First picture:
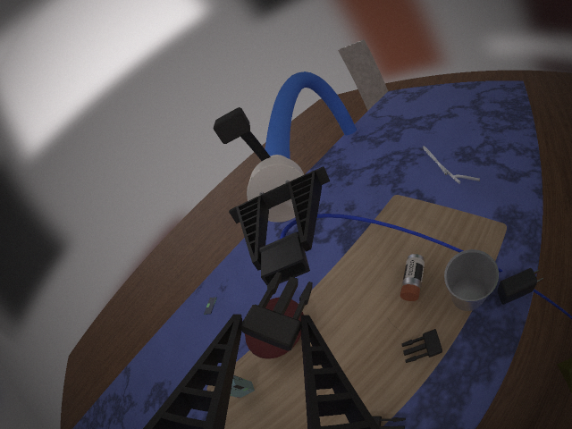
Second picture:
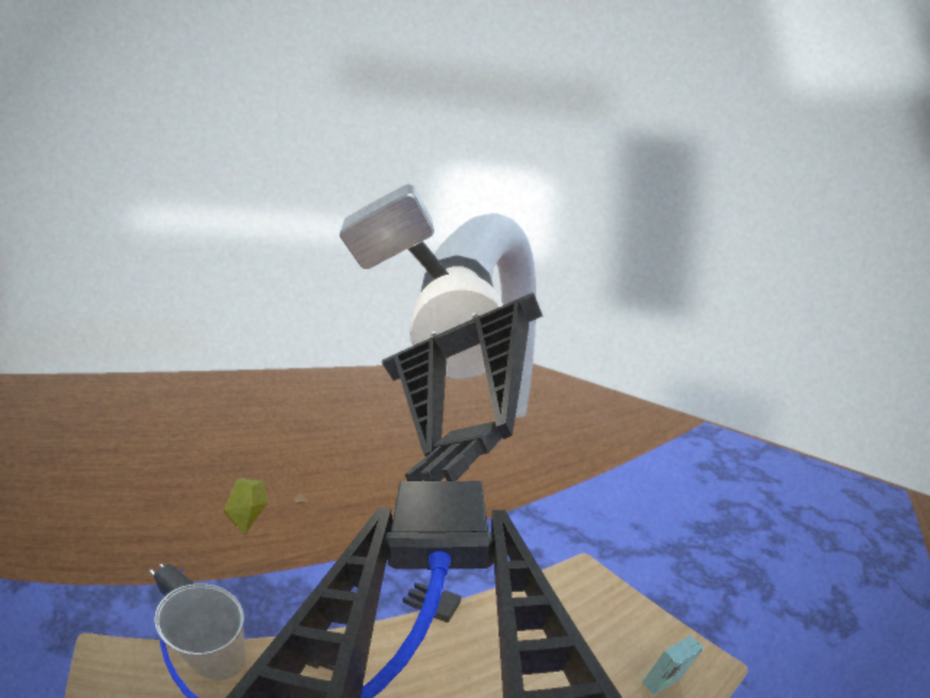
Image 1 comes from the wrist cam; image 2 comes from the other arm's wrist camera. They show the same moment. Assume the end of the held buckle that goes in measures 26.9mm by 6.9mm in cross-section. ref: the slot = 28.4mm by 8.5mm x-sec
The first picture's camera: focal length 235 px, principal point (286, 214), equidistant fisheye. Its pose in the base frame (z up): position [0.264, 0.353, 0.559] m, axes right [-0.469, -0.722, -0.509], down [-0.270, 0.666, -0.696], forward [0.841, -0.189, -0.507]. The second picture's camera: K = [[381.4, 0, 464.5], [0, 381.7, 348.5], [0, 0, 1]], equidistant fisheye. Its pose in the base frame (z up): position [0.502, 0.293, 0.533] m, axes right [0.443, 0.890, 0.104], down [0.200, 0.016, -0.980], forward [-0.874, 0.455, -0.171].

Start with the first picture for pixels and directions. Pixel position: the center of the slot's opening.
(285, 274)
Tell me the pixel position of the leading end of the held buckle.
(294, 280)
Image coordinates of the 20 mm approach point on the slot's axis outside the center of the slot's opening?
(288, 294)
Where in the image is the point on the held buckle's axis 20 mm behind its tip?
(282, 305)
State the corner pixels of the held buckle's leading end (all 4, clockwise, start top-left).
(277, 271), (312, 282), (312, 288), (277, 277)
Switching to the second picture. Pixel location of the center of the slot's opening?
(440, 493)
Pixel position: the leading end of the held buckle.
(427, 479)
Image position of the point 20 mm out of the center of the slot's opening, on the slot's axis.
(441, 465)
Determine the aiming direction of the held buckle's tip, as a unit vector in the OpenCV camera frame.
[-0.48, 0.25, -0.84]
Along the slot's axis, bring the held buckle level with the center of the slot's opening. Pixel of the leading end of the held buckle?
(426, 493)
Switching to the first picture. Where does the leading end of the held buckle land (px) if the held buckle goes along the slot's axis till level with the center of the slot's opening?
(292, 270)
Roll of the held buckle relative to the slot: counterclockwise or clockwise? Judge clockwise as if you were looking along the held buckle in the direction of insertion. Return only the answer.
Clockwise
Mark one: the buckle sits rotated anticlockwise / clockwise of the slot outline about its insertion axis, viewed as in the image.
clockwise
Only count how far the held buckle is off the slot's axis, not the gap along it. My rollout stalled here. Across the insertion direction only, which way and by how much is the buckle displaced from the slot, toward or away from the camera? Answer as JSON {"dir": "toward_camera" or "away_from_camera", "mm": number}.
{"dir": "toward_camera", "mm": 1.9}
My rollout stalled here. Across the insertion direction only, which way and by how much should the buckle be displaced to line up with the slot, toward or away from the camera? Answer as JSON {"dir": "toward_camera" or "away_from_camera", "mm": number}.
{"dir": "away_from_camera", "mm": 1.9}
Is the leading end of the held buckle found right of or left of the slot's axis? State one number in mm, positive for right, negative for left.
5.4
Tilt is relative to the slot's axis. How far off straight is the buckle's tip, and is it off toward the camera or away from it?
11°, toward the camera
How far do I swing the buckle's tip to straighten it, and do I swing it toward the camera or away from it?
11°, away from the camera
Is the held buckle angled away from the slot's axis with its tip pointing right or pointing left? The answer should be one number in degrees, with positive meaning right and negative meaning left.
29
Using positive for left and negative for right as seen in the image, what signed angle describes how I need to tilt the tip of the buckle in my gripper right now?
29°
